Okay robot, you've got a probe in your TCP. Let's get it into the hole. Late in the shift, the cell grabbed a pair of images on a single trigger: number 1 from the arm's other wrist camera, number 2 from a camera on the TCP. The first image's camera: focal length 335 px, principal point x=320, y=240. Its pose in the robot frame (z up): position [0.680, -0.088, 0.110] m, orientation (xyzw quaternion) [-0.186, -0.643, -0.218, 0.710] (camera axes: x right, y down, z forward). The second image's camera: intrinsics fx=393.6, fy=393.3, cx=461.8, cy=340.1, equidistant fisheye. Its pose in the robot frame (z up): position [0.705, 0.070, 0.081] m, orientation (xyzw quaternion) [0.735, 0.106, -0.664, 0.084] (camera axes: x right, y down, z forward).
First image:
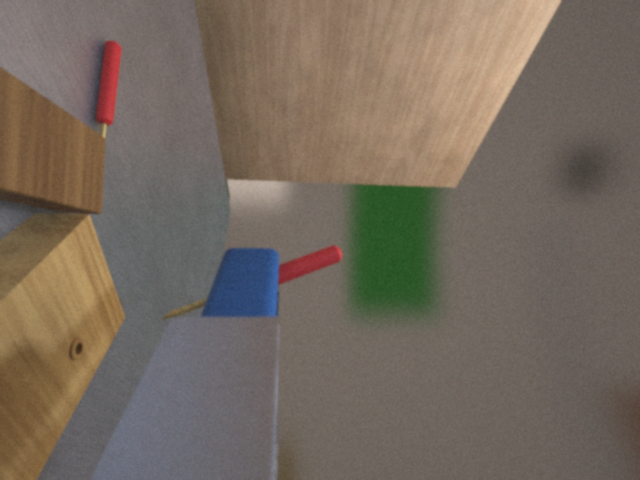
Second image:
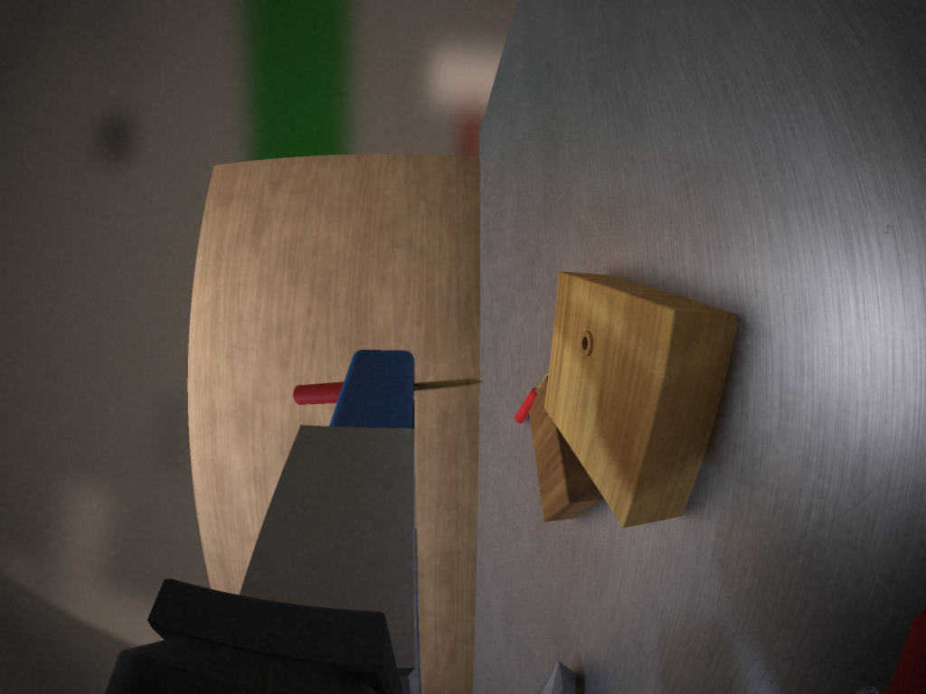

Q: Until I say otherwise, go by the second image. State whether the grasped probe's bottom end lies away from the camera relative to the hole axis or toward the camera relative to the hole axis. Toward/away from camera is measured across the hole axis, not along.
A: Away

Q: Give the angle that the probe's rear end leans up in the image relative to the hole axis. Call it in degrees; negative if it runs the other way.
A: -6

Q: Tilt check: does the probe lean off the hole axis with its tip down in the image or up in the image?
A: Up

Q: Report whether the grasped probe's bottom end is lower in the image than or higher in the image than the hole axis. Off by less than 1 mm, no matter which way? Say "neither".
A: Lower

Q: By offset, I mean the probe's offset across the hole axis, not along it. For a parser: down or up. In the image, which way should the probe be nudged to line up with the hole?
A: up

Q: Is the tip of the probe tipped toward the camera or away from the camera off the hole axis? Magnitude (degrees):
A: 21 deg toward
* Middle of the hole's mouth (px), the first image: x=78, y=348
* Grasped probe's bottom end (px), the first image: x=161, y=318
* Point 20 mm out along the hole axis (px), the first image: x=128, y=348
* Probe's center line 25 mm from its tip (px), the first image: x=221, y=296
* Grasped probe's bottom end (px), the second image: x=483, y=381
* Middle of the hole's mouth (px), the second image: x=584, y=343
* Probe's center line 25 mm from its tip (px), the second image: x=416, y=386
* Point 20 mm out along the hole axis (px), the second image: x=531, y=342
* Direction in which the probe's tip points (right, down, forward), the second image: [0.96, -0.11, -0.25]
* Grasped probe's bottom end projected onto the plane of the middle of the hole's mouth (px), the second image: x=577, y=380
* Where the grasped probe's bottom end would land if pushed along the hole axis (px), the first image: x=70, y=319

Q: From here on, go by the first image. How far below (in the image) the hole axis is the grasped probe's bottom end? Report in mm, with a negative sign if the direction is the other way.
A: -11.9

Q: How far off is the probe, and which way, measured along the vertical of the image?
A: 11.9 mm toward the top
